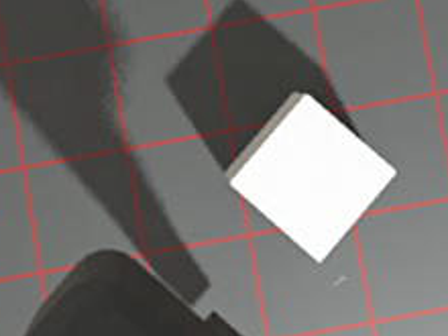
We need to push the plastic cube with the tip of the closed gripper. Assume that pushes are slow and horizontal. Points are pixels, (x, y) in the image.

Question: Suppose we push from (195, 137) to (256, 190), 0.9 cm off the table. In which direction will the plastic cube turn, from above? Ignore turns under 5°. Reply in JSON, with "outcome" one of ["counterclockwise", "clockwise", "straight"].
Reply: {"outcome": "counterclockwise"}
